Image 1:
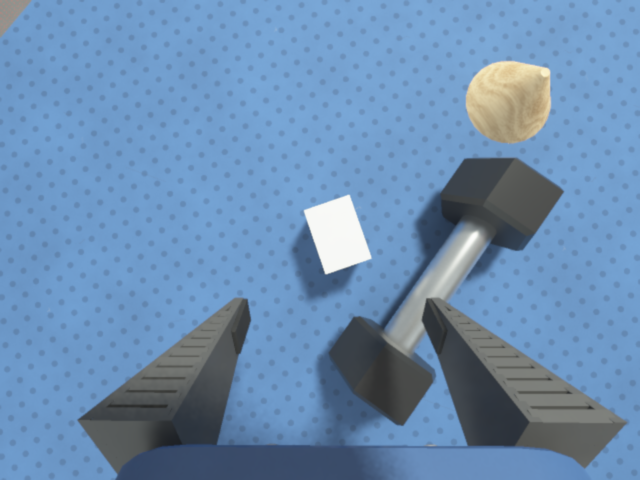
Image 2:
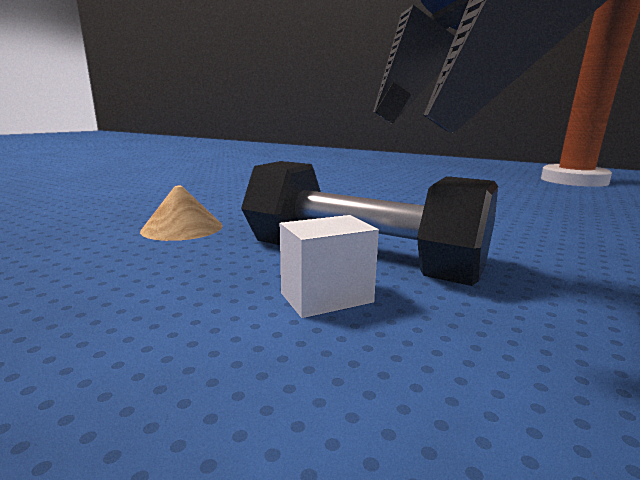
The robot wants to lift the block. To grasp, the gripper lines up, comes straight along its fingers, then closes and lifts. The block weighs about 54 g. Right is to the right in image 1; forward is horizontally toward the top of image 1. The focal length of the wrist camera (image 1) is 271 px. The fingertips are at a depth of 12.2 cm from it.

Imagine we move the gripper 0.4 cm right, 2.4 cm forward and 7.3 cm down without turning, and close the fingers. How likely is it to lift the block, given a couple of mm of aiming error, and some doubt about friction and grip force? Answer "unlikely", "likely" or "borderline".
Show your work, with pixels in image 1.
Open fingertips: (282, 254) and (390, 254)
Their height above the table: 2.5 cm
Way in: clear.
The fingers overlap it by 2.1 cm from their tips.
Width at the pads: 3.4 cm
Once gripped, the pads press on it about 5° from head-on.
Weight: about 54 g
Center of mass: (335, 236)
The pads can hold that.
Answer: likely
